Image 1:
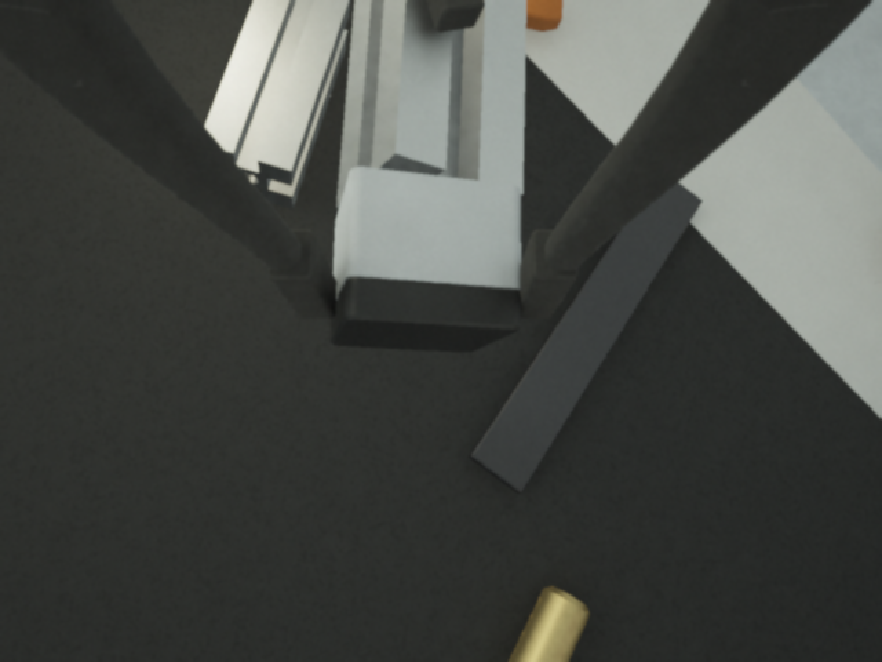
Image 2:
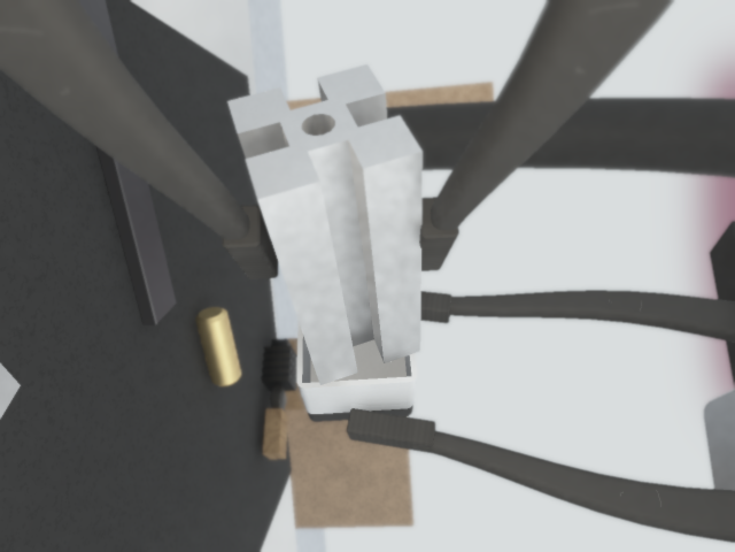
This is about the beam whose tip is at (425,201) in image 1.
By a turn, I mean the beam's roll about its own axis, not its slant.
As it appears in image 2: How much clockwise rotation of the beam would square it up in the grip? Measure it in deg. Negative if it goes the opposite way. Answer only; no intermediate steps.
16
